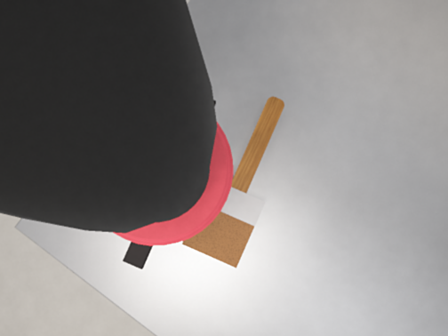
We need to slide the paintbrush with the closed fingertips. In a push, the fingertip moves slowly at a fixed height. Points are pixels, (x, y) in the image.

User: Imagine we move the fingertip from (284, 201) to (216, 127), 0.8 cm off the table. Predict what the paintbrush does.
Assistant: It slides, and turns counterclockwise by about 35° (seen from above).
